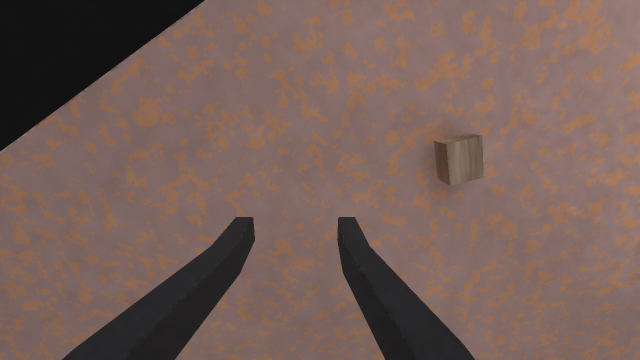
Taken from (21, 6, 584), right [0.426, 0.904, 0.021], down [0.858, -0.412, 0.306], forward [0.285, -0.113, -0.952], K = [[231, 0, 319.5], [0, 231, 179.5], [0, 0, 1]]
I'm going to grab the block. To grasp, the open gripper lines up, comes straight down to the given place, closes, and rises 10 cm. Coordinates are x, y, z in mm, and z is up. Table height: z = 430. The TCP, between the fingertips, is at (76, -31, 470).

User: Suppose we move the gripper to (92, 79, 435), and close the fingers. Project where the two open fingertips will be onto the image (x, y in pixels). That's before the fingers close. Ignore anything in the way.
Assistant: (426, 156) and (494, 157)

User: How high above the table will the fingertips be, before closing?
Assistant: 5 mm

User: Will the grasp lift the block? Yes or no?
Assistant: Yes
